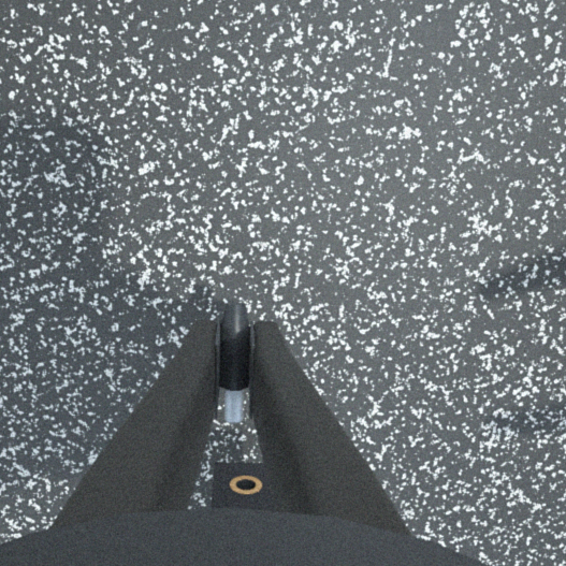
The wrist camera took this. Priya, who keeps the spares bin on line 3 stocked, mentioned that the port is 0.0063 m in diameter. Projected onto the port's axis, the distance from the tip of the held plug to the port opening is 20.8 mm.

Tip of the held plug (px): (233, 421)
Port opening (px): (245, 484)
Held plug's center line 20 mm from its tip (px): (234, 355)
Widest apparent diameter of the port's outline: 21 px
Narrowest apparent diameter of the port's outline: 11 px
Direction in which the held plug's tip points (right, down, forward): [-0.02, 0.99, 0.17]
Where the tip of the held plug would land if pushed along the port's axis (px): (232, 484)
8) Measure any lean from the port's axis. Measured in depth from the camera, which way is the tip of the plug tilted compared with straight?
Toward the camera
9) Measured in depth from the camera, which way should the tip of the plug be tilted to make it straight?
Away from the camera
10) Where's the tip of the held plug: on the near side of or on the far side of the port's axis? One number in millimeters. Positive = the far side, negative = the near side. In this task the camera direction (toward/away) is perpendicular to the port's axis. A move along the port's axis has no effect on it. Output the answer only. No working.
0
